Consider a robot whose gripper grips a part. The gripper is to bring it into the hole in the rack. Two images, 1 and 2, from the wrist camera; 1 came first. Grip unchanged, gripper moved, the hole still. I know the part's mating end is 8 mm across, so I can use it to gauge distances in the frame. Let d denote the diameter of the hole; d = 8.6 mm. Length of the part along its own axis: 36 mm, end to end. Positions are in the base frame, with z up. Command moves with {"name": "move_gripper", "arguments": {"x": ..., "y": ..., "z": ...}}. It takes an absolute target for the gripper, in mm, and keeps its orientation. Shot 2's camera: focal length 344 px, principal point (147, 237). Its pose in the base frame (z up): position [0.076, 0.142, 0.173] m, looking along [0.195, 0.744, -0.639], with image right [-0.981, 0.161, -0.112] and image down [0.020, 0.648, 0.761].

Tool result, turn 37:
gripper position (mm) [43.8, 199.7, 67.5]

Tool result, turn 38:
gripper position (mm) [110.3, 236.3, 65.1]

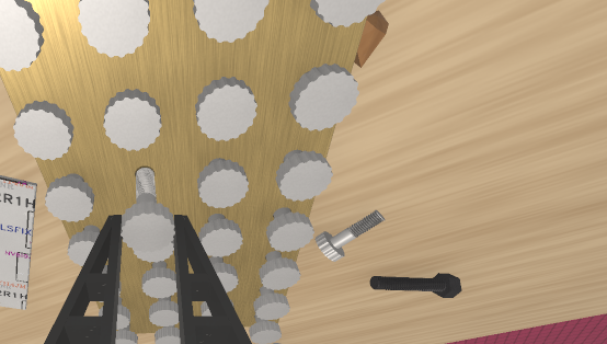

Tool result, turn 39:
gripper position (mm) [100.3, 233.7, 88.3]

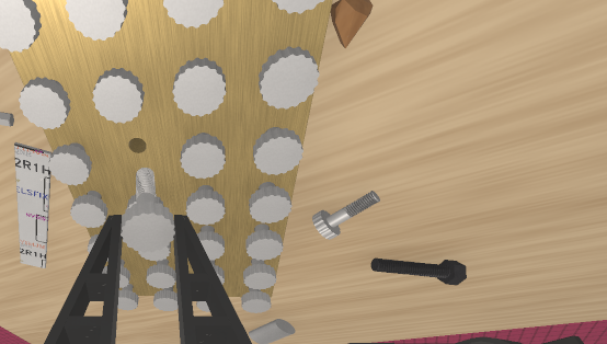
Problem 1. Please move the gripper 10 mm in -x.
{"name": "move_gripper", "arguments": {"x": 90.3, "y": 233.7, "z": 88.3}}
